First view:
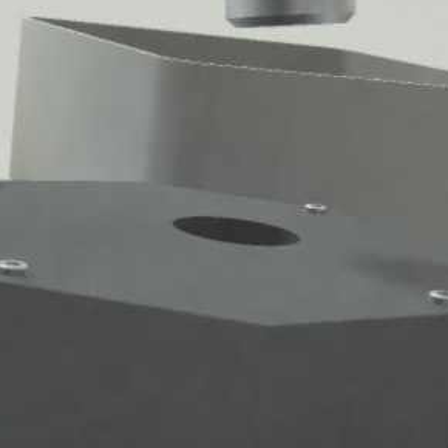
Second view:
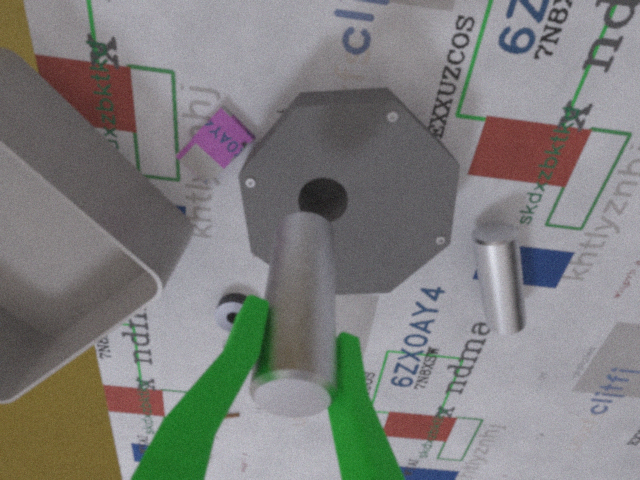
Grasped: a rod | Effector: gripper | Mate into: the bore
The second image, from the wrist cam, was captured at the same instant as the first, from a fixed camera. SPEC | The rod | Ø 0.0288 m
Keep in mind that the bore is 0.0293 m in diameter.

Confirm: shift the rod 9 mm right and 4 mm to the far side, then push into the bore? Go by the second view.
No. Swing the rod's tail end 10 deg to the near side, pivoting on its tip. Then make that move, and push it straight in.
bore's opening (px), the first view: (236, 230)
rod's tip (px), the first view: (290, 25)
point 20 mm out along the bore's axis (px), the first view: (247, 142)
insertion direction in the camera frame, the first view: [-0.12, 0.95, 0.28]
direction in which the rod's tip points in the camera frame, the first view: [0.05, 0.97, 0.23]
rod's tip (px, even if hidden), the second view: (305, 233)
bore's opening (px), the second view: (323, 201)
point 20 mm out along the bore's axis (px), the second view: (322, 217)
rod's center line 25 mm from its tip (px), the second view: (302, 270)
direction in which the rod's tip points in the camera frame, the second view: [0.02, -0.65, 0.76]
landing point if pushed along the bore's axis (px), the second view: (308, 193)
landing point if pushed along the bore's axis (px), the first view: (262, 227)
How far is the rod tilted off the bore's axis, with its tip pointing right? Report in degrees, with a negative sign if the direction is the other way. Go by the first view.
10
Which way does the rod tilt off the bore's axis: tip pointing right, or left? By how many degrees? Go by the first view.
10 deg right
